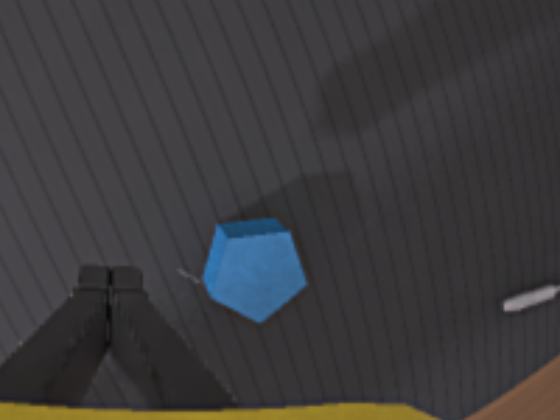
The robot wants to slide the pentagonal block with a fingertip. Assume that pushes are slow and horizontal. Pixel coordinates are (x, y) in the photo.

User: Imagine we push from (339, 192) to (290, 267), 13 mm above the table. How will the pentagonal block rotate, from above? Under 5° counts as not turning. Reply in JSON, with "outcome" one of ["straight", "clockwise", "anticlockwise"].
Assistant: {"outcome": "clockwise"}

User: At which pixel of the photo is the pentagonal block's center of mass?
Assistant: (253, 267)

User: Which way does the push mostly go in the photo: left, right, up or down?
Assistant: down
